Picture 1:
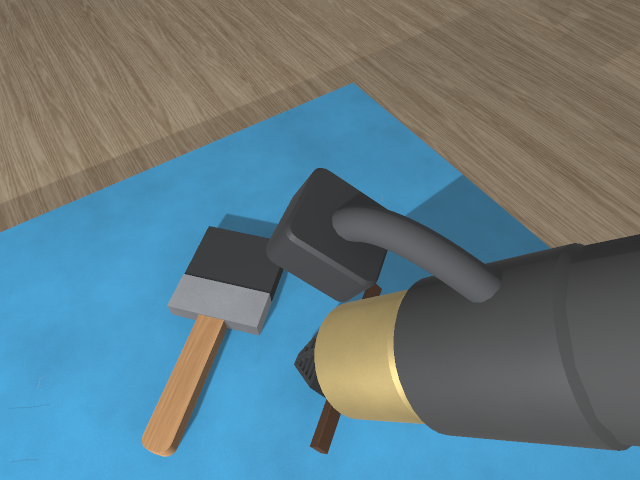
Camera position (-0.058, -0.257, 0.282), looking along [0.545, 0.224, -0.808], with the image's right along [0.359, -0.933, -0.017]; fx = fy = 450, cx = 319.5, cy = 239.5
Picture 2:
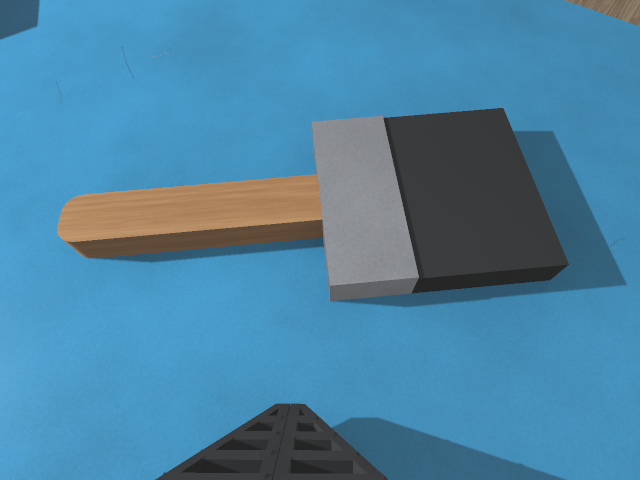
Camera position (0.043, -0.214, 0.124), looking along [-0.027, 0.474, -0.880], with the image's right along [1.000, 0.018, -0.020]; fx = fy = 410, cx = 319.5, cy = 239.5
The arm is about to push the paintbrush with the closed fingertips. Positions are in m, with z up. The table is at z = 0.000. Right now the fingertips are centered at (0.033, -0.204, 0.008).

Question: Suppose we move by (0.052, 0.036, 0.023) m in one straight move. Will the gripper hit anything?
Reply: No.

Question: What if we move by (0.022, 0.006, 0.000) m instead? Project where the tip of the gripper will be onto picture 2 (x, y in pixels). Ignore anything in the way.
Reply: (375, 394)

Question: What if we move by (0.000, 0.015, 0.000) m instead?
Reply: (293, 359)

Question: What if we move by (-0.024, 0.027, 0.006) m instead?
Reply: (207, 310)
